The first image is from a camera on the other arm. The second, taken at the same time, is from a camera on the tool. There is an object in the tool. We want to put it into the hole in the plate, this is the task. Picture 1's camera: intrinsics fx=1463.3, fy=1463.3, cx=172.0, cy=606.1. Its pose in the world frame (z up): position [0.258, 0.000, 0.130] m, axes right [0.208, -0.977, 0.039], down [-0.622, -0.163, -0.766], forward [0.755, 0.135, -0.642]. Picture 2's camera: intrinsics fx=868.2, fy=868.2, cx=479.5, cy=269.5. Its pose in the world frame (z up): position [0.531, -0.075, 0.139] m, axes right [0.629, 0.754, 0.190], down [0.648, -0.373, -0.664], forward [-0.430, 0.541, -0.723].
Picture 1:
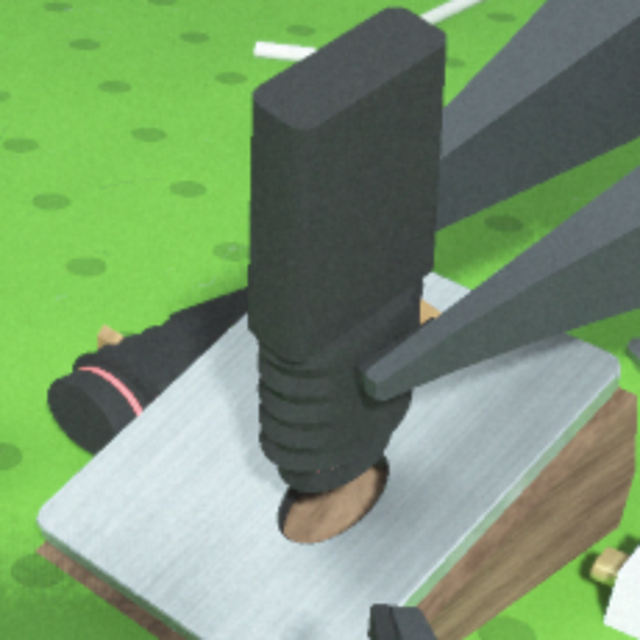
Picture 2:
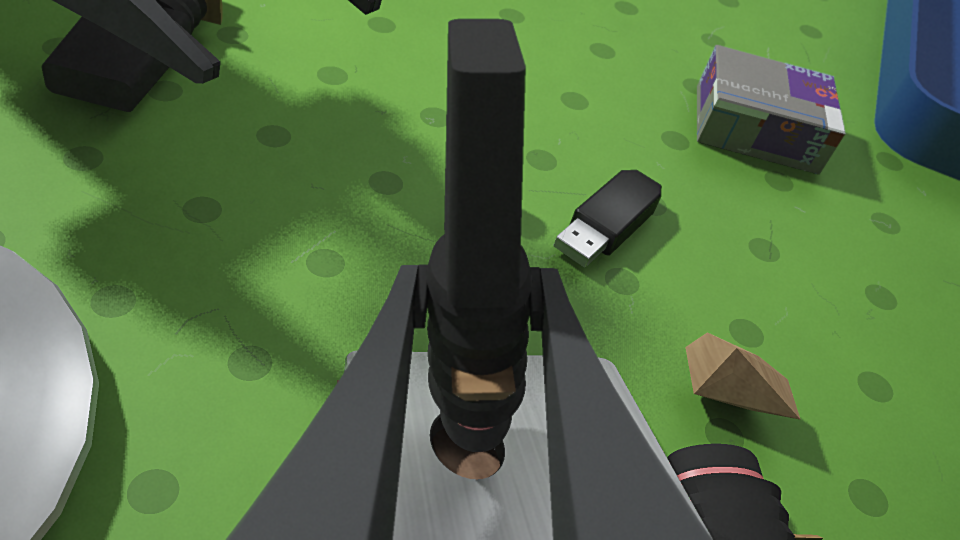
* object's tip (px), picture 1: [334, 450]
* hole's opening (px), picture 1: [333, 493]
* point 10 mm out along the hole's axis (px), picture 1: [324, 457]
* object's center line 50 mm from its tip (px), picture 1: [343, 231]
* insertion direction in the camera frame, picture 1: [0.23, 0.55, 0.80]
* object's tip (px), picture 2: [475, 414]
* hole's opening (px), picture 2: [467, 441]
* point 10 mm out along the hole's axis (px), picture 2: [473, 403]
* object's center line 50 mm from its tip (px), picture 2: [480, 199]
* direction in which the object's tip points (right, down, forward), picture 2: [-0.02, 0.85, 0.53]
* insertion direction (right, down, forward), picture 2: [-0.14, 0.90, 0.42]
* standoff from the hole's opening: 9.1 mm
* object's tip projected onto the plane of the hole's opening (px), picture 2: [470, 449]
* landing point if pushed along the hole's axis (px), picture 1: [342, 482]
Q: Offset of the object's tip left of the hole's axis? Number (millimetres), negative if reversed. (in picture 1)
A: -2.0
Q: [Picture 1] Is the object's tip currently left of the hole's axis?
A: no
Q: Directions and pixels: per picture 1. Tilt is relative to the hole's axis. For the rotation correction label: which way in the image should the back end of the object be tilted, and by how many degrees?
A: Left, 9°
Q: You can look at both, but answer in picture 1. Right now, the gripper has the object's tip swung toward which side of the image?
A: Left
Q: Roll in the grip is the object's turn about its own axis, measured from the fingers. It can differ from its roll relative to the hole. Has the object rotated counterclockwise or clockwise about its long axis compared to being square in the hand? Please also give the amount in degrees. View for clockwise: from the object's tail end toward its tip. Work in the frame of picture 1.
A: counterclockwise, 4°
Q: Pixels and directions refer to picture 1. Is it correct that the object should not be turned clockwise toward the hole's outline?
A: Yes
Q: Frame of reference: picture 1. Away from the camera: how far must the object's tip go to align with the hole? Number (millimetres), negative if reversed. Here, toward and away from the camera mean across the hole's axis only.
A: -1.9
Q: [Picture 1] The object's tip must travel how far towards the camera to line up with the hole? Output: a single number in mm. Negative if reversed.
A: +1.9
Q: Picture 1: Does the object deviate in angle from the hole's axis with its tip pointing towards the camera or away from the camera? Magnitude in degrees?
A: away, 2°
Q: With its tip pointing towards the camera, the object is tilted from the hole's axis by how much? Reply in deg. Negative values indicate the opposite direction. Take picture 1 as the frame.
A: -2
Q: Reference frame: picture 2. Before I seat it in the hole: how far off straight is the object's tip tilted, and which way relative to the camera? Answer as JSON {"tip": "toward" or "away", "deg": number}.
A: {"tip": "away", "deg": 8}
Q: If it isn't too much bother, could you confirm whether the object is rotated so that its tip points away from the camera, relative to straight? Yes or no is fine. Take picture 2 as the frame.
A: Yes
